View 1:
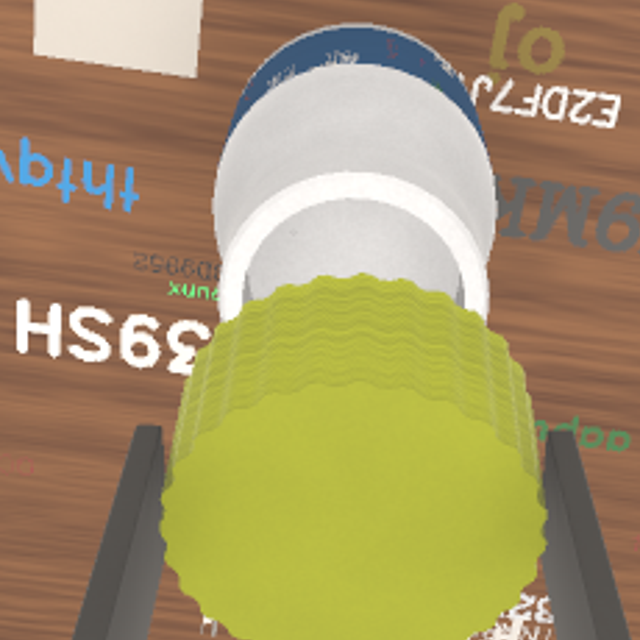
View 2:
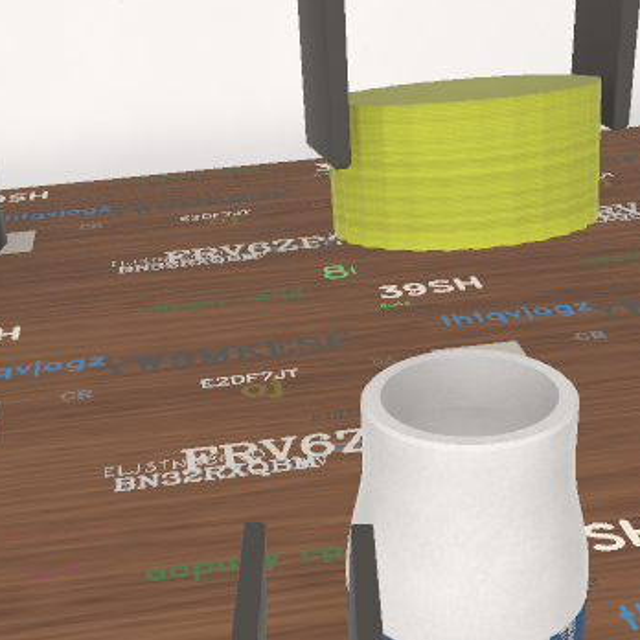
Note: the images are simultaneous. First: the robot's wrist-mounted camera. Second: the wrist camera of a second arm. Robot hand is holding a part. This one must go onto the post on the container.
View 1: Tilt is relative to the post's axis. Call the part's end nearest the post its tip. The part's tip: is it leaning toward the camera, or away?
toward

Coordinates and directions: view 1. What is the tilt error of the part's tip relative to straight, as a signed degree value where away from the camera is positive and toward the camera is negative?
-8°

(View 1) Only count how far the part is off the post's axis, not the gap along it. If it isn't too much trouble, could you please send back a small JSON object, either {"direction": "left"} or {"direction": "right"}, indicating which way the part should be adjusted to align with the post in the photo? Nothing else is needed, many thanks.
{"direction": "left"}

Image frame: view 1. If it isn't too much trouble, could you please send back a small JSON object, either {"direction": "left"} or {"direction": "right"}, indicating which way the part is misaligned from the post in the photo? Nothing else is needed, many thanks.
{"direction": "right"}

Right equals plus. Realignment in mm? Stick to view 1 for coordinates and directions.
-1 mm

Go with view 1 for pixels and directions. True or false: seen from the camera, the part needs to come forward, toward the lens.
True

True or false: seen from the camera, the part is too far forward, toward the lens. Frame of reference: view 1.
False

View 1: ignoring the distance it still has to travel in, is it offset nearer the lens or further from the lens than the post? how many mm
further from the lens, 2 mm
